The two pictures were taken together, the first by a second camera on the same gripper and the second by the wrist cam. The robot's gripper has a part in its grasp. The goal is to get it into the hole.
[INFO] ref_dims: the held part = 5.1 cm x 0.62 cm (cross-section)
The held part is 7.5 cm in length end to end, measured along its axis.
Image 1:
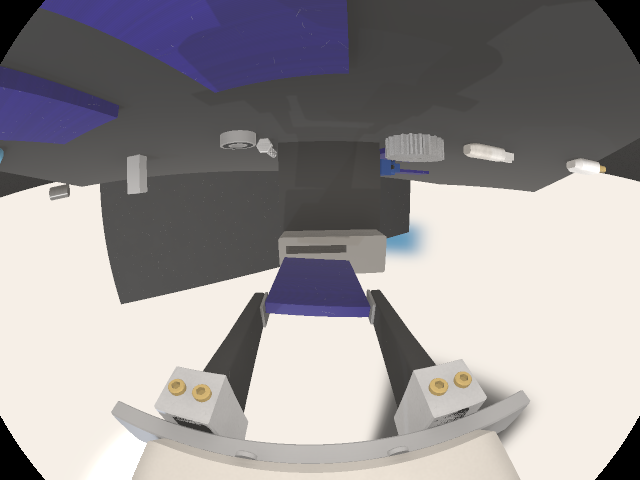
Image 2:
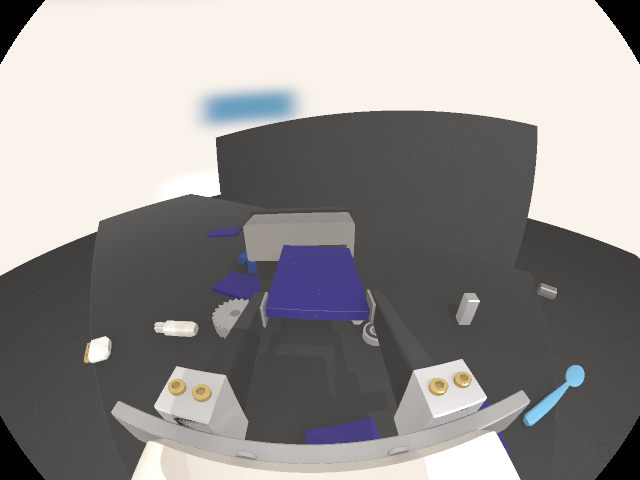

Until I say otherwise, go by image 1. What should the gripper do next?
Twist the part 4° anticlockwise, as seen from its tail end. Shift the part 6.4 mm toward the viewer. Then guide it straight in.
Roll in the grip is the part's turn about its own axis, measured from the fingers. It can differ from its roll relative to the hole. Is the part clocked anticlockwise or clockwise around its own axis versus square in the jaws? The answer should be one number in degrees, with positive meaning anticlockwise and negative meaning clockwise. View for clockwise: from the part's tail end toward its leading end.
-4
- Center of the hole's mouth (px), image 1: (316, 249)
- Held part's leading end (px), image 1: (316, 262)
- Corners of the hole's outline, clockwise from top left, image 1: (285, 246), (346, 244), (346, 252), (286, 253)
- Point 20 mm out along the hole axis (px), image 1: (316, 256)
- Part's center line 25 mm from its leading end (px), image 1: (316, 273)
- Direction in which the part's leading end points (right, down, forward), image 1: [-0.02, -0.22, 0.98]
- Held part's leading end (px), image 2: (316, 250)
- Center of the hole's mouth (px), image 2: (316, 248)
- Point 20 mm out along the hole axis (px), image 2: (316, 259)
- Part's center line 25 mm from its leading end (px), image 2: (316, 265)
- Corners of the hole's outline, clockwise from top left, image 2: (285, 245), (346, 244), (346, 251), (286, 253)
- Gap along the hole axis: 16.0 mm
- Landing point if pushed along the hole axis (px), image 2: (316, 242)
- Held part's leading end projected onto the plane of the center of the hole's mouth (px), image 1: (316, 256)
